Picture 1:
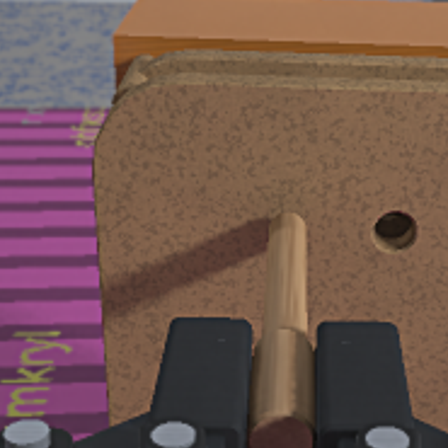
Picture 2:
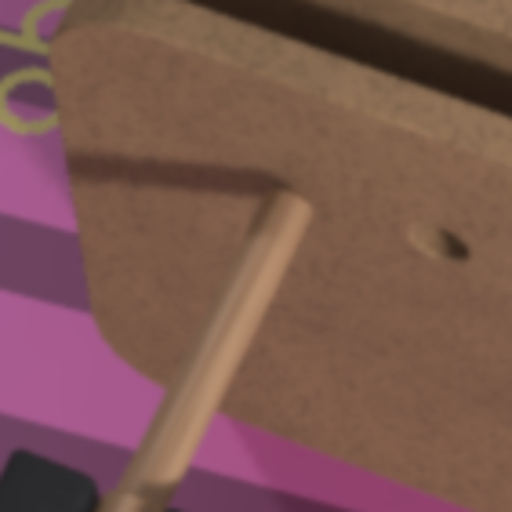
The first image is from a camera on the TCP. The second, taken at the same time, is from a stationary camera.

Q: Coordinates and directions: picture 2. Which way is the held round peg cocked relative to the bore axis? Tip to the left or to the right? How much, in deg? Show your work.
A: Tip at (292, 198)
30 mm back along its center line: (187, 406)
If it were straight, that would be at (187, 406)
The difference has a component of 0.0 px to the left
At about 8.61 px/mm, that's 0.0 / 8.61 = 0.0 mm
Its tail end leans asin(0.0 / 30) = 0° that way
Answer: 0°

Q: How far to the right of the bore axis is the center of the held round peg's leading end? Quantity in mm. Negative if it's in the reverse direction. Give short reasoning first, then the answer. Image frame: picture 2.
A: Tip at (292, 198), bore at (438, 243)
Gap along the axis ≈ 1.7 mm
Pushed straight in, it lands at (297, 187)
Its miss has a component of 151.5 px to the left
Scale that way ≈ 8.34 px/mm
Offset = 151.5 / 8.34 = 18.2 mm
Answer: -18.2

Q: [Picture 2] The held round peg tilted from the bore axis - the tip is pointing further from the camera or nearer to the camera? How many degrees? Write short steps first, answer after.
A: If it were straight, the held round peg would be seen about 64° from end-on
It's seen about 64° from end-on
Its tail end leans 64 - 64 = 0°
Answer: 0°

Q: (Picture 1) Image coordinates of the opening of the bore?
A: (394, 232)

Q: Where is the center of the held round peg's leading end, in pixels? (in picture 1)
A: (287, 227)

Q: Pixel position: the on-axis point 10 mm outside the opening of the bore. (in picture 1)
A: (399, 256)

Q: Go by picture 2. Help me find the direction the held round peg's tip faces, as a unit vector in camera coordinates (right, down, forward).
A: [0.39, -0.78, 0.49]

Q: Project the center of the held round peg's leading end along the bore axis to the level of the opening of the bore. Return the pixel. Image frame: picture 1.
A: (287, 223)

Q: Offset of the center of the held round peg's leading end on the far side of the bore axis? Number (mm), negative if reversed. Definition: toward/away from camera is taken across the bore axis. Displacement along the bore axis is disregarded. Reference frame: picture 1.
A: -3.4
